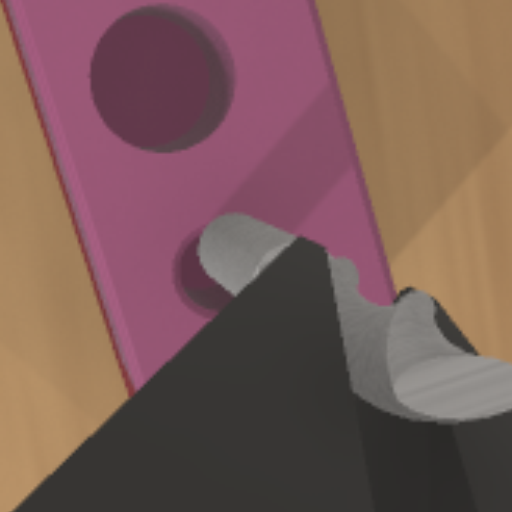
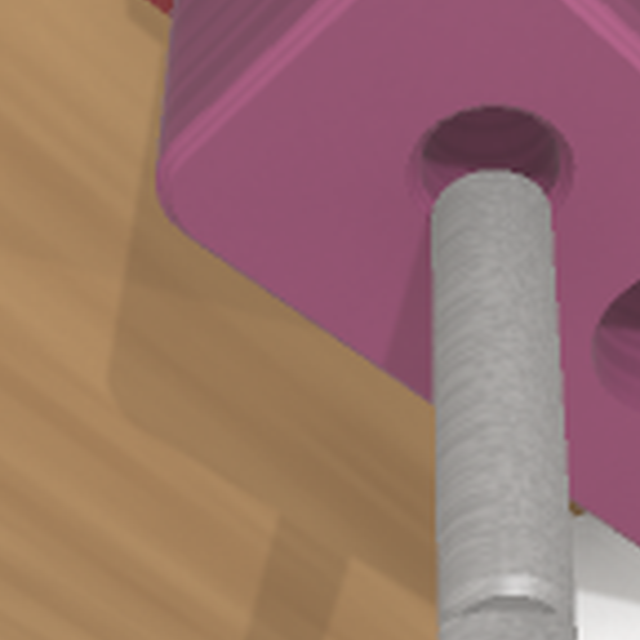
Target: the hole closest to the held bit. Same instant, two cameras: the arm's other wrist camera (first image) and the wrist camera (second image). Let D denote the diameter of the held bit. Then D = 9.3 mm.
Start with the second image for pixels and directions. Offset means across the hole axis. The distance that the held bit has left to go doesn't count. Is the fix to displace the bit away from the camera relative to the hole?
No
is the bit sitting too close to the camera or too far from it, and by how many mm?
too far from the camera, 3.3 mm
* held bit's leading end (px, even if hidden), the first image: [233, 248]
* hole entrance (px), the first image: [221, 271]
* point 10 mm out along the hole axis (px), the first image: [234, 280]
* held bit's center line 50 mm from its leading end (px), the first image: [319, 300]
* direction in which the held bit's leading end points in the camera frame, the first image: [-0.16, -0.15, 0.98]
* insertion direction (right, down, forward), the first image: [-0.16, -0.16, 0.97]
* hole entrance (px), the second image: [490, 175]
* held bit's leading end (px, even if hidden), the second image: [490, 210]
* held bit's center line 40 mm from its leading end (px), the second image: [507, 618]
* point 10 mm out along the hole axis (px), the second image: [493, 266]
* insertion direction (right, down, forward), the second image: [0.01, -0.85, 0.53]
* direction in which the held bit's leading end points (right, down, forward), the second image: [0.01, -0.85, 0.52]
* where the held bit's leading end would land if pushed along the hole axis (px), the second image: [490, 208]
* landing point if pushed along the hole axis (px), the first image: [232, 248]
